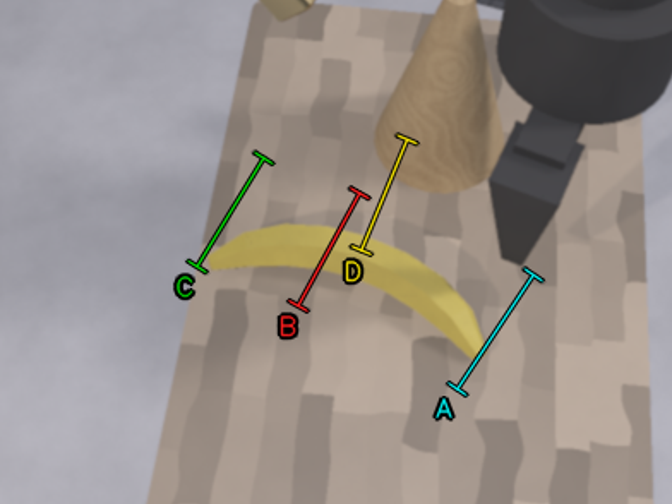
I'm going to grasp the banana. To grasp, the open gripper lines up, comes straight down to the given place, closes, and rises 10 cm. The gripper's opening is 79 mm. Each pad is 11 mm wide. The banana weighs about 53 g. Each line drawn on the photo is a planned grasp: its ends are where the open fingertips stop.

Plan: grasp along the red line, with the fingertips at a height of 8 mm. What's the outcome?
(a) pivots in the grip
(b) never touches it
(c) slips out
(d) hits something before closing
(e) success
e
